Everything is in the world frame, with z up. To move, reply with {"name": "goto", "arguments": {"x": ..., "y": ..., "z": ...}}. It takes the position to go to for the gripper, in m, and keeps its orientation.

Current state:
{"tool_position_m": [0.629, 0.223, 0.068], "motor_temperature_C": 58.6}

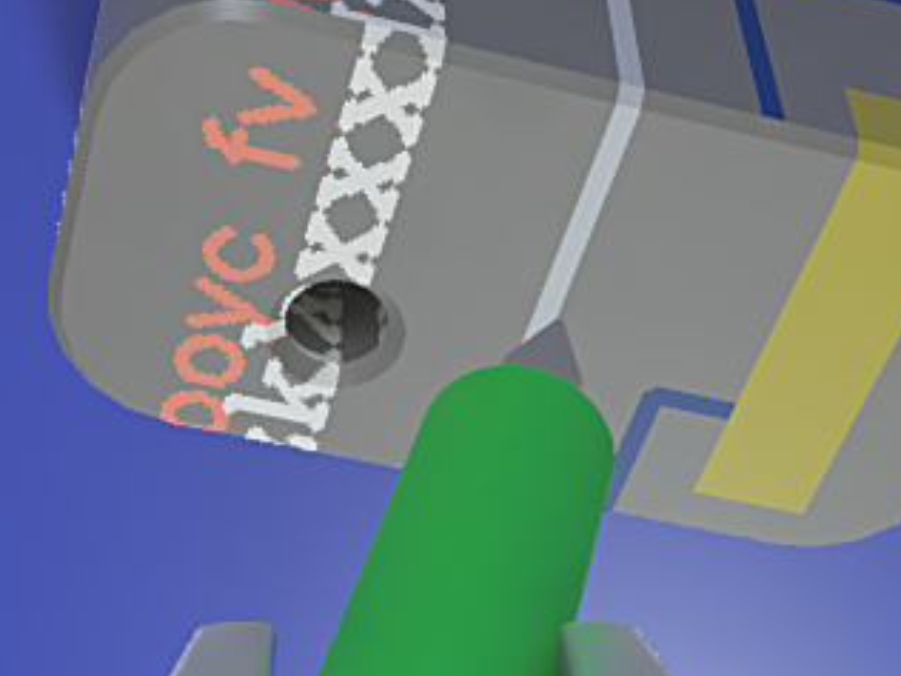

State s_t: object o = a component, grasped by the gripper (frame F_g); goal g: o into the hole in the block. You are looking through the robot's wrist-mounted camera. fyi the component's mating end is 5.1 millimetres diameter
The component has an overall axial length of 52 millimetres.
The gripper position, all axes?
[0.629, 0.223, 0.068]
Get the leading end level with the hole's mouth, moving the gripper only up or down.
{"name": "goto", "arguments": {"x": 0.629, "y": 0.223, "z": 0.057}}
